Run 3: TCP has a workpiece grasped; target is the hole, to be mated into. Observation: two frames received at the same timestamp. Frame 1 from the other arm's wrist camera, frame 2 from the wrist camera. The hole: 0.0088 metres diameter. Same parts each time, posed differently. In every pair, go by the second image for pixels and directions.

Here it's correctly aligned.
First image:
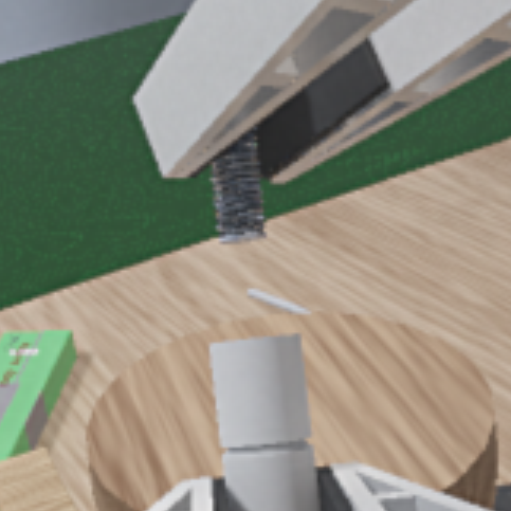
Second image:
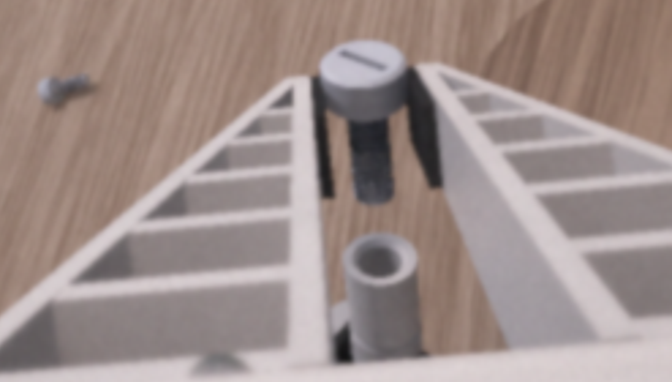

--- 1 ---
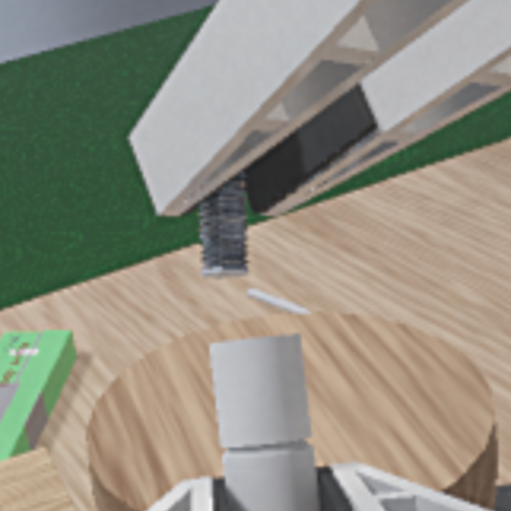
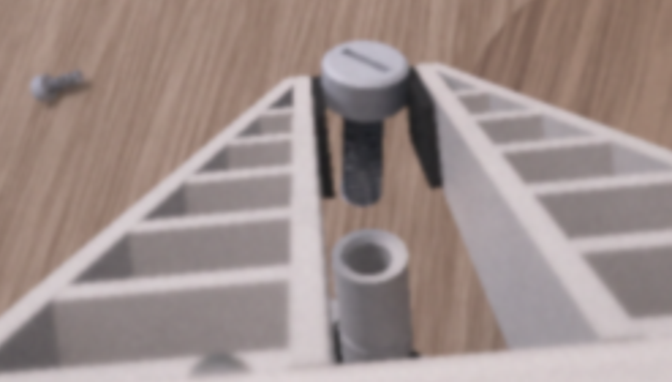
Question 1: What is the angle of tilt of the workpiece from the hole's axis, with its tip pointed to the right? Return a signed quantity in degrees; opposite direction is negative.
-6
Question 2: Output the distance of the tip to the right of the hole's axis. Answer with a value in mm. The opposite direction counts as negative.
-0.5
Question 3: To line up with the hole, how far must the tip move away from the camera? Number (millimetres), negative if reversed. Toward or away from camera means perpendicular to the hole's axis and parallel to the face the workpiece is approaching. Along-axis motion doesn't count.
-4.4
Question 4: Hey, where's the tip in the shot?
x=361, y=194
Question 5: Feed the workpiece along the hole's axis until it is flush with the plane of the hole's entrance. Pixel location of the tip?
x=365, y=239
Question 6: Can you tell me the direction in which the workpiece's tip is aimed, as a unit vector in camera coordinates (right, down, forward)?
[0.02, 0.91, 0.41]
